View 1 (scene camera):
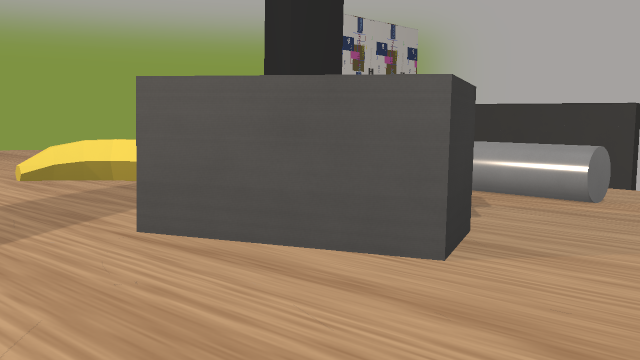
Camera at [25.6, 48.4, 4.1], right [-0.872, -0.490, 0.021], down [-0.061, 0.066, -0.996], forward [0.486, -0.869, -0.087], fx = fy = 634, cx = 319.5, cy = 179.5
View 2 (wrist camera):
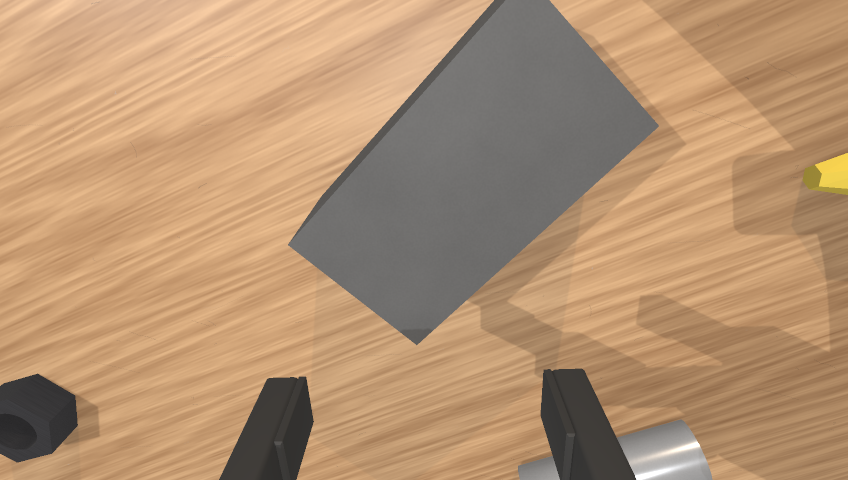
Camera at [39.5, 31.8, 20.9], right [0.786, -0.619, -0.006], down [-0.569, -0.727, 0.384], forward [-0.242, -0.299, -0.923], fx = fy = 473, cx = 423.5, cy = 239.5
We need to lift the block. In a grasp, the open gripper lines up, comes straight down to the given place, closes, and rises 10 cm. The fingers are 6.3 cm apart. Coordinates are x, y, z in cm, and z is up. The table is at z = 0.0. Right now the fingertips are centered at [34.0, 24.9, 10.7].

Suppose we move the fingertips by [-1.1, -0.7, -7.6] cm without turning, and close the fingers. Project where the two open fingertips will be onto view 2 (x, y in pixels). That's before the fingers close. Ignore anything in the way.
[343, 298] and [489, 293]

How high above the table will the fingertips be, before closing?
3.0 cm

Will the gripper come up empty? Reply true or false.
true
